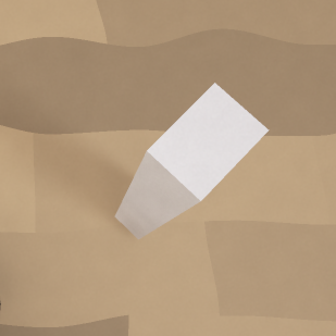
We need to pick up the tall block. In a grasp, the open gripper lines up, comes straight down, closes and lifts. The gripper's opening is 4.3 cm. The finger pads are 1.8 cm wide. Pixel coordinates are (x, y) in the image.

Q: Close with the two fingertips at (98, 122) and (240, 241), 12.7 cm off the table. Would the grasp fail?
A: Yes
